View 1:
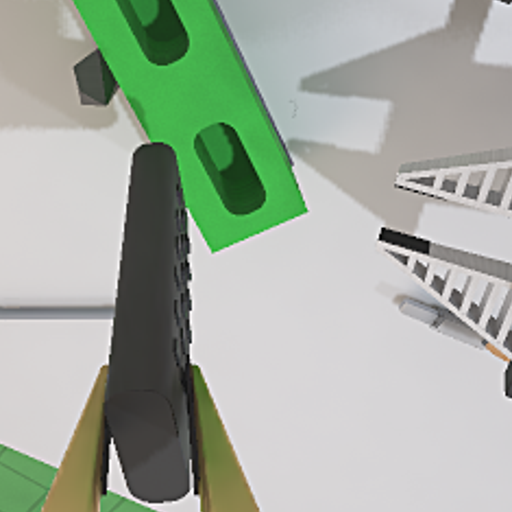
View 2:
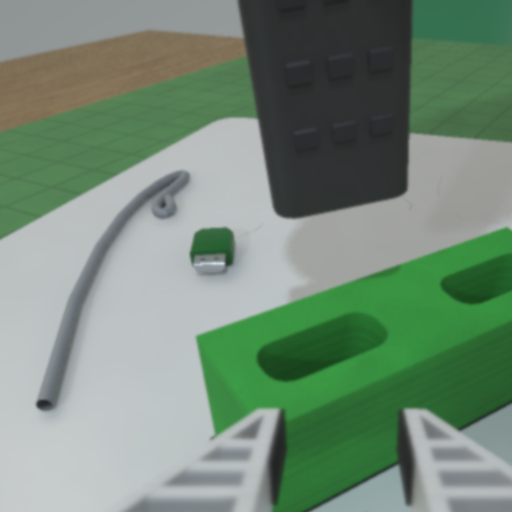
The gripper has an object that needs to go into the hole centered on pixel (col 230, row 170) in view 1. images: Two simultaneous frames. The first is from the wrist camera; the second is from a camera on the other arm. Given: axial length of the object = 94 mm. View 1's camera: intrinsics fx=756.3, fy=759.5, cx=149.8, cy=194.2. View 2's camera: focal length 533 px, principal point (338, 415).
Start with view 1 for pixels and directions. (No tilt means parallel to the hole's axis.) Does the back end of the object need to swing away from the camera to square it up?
No
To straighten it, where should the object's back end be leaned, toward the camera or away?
It should be leaned toward the camera.
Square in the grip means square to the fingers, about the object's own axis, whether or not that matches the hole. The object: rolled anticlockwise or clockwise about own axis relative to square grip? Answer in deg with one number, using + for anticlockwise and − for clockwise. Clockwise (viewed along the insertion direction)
10
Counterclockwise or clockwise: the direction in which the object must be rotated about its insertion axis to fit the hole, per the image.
counterclockwise
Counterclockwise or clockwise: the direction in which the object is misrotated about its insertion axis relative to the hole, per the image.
clockwise
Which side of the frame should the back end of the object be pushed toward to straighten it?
Right
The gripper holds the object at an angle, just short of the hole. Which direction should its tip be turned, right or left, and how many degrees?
Left, 2 degrees
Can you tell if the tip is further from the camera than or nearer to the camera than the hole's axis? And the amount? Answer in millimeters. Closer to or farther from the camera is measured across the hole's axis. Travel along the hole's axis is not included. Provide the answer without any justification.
7.8 mm nearer
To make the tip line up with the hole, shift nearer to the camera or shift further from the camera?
further
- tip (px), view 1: (161, 190)
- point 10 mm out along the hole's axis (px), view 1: (233, 183)
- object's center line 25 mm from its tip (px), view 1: (158, 239)
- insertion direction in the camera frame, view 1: [0.02, -0.44, 0.90]
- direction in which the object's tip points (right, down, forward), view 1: [0.04, -0.54, 0.84]
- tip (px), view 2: (340, 196)
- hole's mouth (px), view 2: (324, 344)
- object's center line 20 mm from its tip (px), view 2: (334, 106)
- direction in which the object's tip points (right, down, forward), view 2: [0.07, 0.66, 0.75]
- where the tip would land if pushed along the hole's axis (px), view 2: (335, 289)
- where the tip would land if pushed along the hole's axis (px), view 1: (161, 155)
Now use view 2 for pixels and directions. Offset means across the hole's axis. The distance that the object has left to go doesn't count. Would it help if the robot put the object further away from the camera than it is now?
No
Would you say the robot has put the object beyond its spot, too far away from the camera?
Yes
